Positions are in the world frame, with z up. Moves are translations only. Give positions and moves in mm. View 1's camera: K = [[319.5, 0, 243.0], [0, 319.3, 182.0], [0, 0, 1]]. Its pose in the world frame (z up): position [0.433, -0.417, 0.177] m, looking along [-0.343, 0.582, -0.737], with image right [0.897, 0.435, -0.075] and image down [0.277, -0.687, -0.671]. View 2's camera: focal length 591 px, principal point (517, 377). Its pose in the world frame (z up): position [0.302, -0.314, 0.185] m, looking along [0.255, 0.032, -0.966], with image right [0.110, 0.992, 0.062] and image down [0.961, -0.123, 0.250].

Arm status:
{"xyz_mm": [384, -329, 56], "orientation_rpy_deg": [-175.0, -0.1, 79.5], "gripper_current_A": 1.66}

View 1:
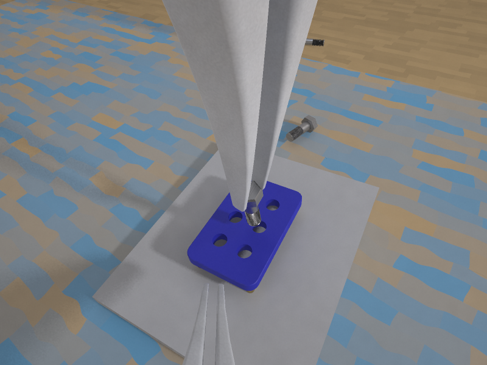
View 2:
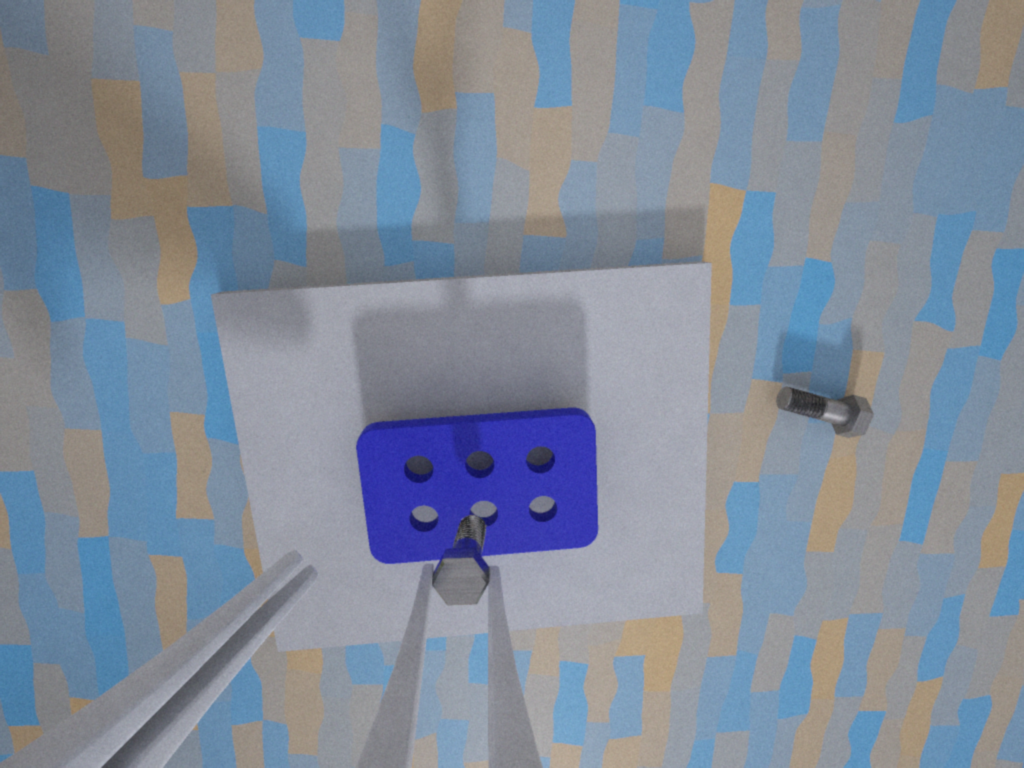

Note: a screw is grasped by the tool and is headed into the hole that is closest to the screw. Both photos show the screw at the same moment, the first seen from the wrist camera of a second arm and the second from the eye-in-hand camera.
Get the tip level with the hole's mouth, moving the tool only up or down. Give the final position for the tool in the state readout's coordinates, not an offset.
[384, -329, 47]

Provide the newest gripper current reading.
1.66 A

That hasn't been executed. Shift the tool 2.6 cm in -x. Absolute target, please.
[358, -329, 56]
